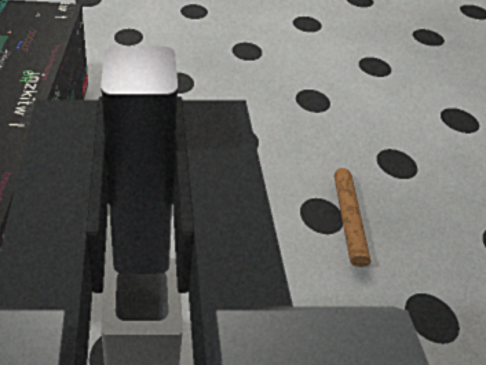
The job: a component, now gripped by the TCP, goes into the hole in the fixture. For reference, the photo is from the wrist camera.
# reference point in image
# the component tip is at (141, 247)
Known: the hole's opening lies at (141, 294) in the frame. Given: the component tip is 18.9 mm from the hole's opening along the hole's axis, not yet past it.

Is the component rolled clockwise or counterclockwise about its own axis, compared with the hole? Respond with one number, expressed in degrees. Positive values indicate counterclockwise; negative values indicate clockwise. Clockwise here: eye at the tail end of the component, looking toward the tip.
0
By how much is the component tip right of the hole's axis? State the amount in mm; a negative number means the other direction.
-0.1
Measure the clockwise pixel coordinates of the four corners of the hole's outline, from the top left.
(116, 269), (166, 269), (169, 320), (114, 320)
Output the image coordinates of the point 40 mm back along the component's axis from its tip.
(139, 107)
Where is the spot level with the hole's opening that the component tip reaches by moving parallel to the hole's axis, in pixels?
(141, 294)
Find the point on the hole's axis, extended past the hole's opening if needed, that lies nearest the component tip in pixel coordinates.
(141, 247)
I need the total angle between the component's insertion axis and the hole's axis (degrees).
0 degrees
